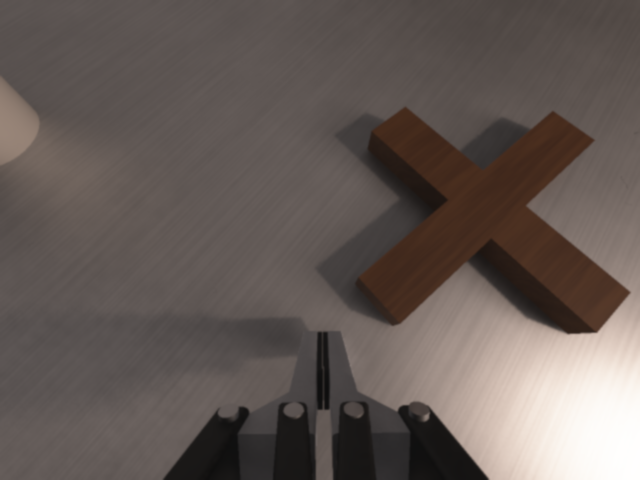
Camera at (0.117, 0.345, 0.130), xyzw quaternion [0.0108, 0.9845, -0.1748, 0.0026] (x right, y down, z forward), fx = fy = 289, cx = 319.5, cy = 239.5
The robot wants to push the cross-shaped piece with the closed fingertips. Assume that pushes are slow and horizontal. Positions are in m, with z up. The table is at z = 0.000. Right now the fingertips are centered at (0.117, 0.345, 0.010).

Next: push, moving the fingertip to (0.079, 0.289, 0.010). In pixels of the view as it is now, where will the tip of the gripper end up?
(402, 213)

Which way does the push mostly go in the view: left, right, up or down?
up

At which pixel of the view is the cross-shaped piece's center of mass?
(478, 209)

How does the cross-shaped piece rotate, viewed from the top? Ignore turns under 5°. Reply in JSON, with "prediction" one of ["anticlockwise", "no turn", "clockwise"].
{"prediction": "clockwise"}
